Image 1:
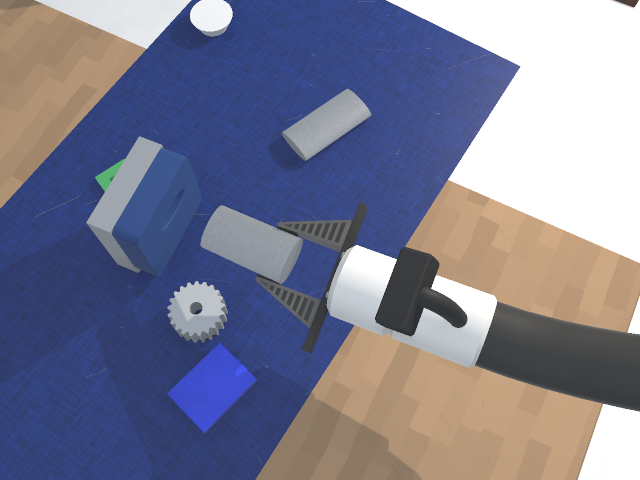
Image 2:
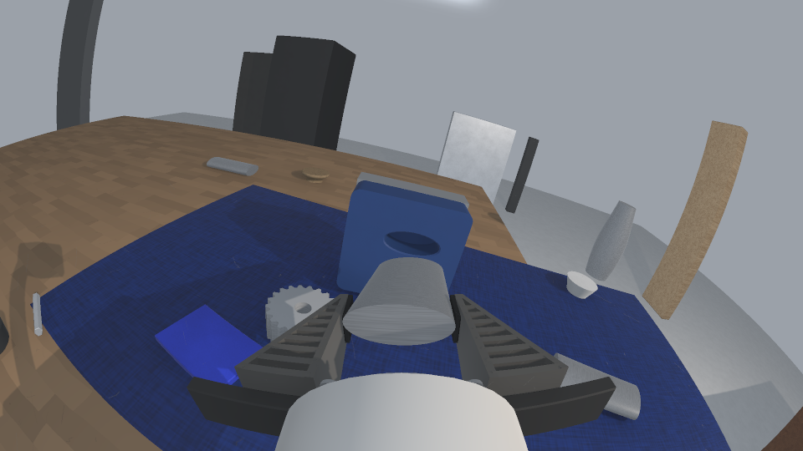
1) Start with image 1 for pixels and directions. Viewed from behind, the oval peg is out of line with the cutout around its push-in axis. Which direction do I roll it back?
Clockwise

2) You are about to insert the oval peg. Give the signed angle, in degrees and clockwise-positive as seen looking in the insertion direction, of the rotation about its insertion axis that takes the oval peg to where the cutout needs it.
+13°

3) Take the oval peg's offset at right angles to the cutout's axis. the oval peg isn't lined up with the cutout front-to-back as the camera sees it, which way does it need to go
back, away from the camera

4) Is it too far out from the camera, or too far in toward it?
Too far in toward the camera, 2 mm.

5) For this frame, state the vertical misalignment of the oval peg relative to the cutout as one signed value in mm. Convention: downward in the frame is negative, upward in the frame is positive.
-2 mm

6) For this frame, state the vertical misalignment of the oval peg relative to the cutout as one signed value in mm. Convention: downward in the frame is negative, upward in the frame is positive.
-2 mm

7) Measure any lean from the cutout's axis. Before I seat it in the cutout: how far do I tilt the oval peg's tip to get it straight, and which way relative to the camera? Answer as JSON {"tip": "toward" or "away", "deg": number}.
{"tip": "toward", "deg": 18}
